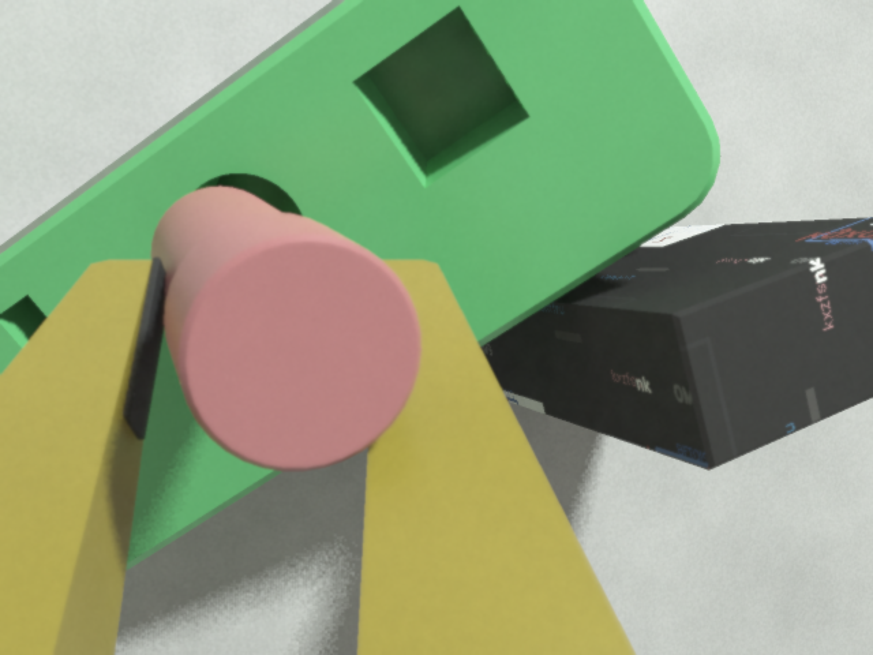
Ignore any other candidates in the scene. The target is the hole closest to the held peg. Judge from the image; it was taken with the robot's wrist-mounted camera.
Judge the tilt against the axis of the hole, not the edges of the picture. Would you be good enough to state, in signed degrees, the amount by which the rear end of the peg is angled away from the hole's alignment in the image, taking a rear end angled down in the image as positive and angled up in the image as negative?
-4.7°
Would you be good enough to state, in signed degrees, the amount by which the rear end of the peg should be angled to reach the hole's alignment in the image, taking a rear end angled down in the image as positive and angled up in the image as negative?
+4.7°
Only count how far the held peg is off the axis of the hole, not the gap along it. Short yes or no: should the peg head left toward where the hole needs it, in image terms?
No
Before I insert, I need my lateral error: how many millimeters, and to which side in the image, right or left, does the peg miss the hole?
0.9 mm, left
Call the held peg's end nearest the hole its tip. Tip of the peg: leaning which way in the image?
Left
